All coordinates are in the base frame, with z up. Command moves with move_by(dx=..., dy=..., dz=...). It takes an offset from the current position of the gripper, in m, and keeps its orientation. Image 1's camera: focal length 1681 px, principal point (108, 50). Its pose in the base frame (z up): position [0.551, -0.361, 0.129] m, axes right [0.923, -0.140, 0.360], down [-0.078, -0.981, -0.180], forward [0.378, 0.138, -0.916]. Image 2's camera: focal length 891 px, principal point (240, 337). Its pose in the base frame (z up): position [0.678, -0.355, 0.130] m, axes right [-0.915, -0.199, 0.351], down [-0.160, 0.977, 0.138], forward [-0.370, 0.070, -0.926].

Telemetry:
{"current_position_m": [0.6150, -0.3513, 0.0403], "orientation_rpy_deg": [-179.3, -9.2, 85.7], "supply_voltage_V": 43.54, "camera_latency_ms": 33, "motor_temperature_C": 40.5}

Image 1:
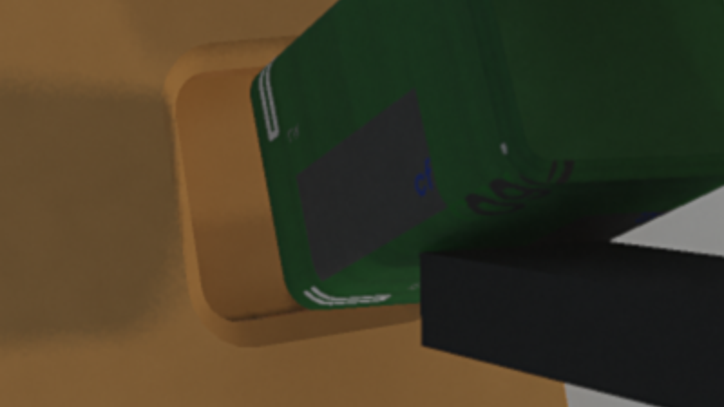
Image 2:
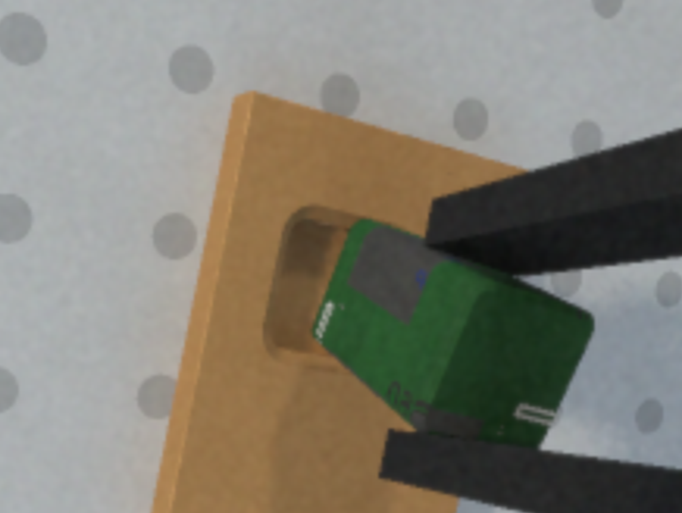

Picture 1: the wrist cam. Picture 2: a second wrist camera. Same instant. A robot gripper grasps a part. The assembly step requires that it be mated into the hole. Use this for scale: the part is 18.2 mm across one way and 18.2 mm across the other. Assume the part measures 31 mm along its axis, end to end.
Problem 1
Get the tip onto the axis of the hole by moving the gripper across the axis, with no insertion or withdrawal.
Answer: move_by(dx=0.0006, dy=0.0013, dz=0.0000)
